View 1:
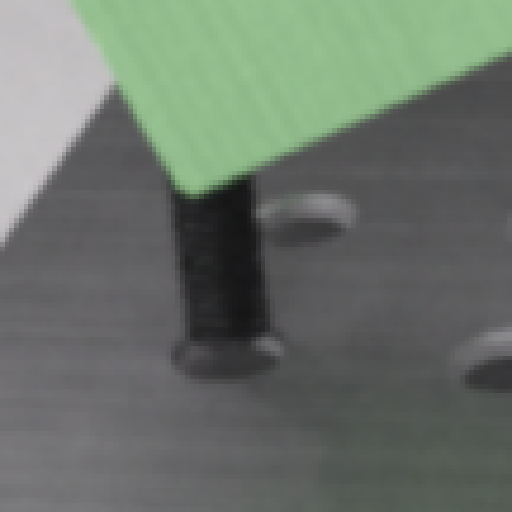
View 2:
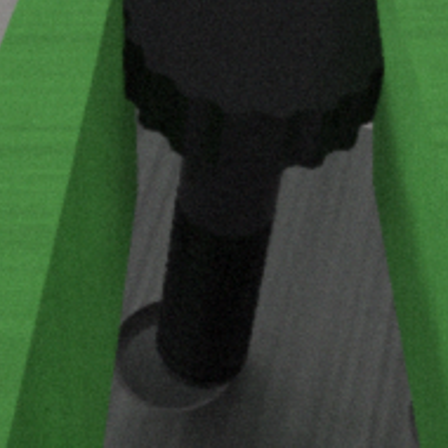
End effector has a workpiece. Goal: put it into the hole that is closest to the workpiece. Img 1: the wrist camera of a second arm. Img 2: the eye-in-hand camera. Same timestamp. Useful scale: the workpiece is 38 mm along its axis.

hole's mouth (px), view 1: x=229, y=351
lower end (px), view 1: x=229, y=333
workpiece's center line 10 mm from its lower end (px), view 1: x=216, y=229
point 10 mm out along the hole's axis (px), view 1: x=216, y=252
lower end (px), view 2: x=201, y=348
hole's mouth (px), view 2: x=174, y=353
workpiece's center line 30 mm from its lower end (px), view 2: x=243, y=95
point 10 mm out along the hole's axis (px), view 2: x=172, y=275
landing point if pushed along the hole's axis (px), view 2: x=201, y=352
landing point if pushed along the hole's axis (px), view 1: x=230, y=338

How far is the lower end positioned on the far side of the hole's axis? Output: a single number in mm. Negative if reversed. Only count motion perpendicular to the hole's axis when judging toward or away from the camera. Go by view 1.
2

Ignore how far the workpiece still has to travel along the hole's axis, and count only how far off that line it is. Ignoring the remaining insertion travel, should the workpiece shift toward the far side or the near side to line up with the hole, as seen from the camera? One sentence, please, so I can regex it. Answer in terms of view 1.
It should shift toward the near side.

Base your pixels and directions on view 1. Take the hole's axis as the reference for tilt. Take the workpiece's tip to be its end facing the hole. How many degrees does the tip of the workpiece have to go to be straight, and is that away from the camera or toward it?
6.2°, away from the camera

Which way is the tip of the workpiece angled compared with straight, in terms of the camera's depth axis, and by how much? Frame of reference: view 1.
Toward the camera, 6.2°

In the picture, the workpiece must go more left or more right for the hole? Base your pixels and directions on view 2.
More left

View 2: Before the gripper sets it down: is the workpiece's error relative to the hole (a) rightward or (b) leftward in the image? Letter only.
a
